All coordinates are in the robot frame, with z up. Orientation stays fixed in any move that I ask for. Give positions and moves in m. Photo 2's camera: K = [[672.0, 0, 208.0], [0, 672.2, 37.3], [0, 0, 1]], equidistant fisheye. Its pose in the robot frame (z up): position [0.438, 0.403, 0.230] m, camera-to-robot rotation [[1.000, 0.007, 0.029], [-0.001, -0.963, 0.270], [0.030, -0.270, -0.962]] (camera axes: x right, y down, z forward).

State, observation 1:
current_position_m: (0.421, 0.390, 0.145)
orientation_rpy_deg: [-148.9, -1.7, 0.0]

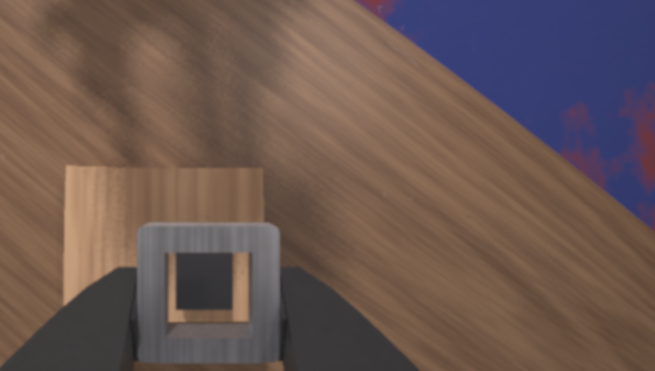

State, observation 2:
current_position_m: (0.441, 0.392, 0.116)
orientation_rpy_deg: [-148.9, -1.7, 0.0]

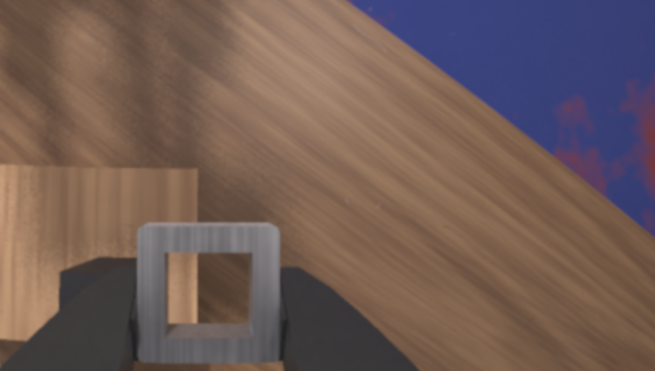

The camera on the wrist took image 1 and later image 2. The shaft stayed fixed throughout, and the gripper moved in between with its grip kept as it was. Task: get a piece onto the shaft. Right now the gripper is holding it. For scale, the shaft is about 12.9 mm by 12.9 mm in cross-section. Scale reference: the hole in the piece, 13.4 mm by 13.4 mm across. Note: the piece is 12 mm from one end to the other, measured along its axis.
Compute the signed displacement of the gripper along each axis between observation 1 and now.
(0.020, 0.002, -0.029)
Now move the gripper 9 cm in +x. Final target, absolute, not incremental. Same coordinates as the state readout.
(0.531, 0.392, 0.116)
